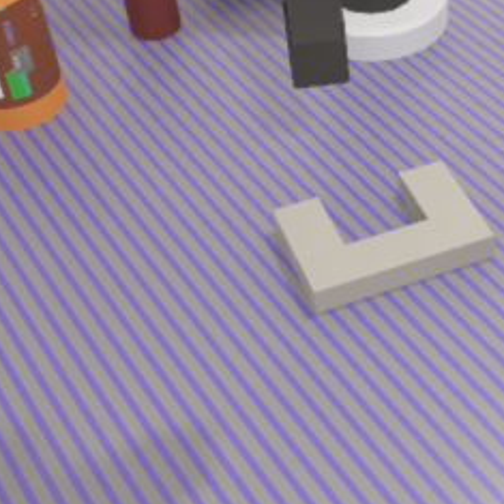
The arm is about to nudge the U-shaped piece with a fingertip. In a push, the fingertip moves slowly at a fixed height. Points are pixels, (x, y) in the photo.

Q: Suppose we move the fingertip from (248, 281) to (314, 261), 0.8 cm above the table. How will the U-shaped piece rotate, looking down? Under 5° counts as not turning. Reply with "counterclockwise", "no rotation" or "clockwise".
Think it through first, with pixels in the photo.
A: In the photo, it goes mostly right.
The center of mass is at (386, 239).
The push's line passes through the center of mass.
Pushing right, through the center of mass, slides it with almost no turn.
Answer: no rotation
